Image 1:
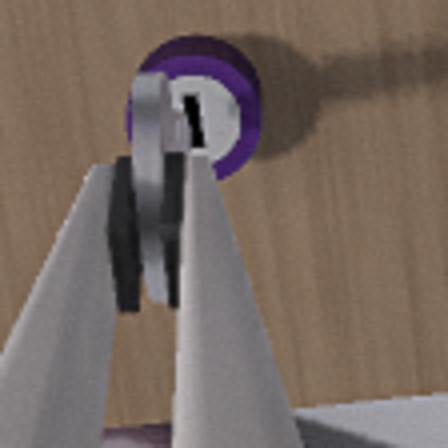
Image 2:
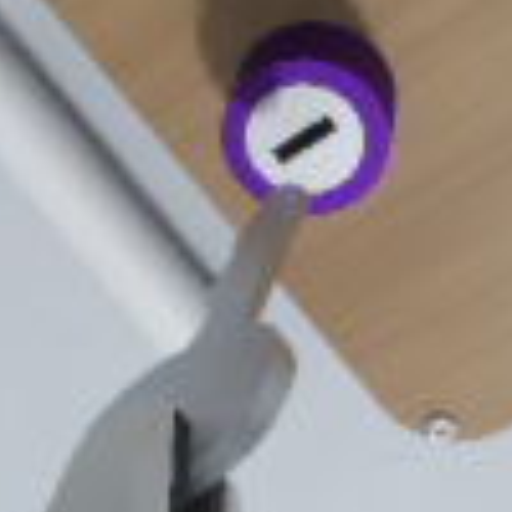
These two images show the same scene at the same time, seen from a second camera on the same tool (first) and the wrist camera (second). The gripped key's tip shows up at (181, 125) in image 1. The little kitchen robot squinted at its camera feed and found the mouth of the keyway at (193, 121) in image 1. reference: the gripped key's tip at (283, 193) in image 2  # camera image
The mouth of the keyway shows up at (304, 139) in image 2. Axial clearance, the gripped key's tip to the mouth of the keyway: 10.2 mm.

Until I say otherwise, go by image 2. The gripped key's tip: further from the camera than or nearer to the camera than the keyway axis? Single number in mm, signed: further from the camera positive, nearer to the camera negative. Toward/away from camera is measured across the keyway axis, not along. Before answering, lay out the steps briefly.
Image 2: tip at (283, 193), keyway at (304, 139)
Image 1: tip at (181, 125), keyway at (193, 121)
Let g be the gap along the axis, d the offset away from image 2's camera, and s the offset to the right in image 2
s ≈ -0.9 mm
In image 2 it looks 6.8 mm out along the axis: 0.43 g + 0.9 d = 6.8
In image 1 it looks 0.9 mm out along the axis: 0.3 g - 0.53 d + 0.8 s = 0.9
Solving: g = 10.2 mm, d = 2.7 mm
So: 2.7
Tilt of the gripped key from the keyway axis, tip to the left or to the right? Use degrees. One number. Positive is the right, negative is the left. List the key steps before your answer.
Tip at (283, 193)
30 mm back along its center line: (219, 332)
If it were straight, that would be at (252, 318)
The difference has a component of 28.4 px to the left
At about 9.22 px/mm, that's 28.4 / 9.22 = 3.1 mm
Its rear end leans asin(3.1 / 30) = 6° that way, so its tip points to the right
So: 6
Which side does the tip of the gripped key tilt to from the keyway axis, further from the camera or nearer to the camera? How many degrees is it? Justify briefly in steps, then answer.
Tip at (283, 193)
30 mm back along its center line: (219, 332)
If it were straight, that would be at (252, 318)
The difference has a component of 23.6 px further from the camera
At about 7.87 px/mm, that's 23.6 / 7.87 = 3.0 mm
Its rear end leans asin(3.0 / 30) = 6° that way, so its tip points nearer to the camera
So: Nearer, 6°
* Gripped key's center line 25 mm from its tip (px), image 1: (170, 154)
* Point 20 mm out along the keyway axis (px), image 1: (187, 161)
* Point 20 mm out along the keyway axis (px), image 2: (286, 213)
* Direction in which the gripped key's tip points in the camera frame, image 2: [0.28, -0.59, 0.75]
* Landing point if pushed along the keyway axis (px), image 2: (292, 157)
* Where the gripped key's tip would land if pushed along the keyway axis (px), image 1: (184, 105)
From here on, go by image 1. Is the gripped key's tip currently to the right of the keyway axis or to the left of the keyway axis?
Left
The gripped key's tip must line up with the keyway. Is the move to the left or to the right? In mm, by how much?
Right, 1.7 mm
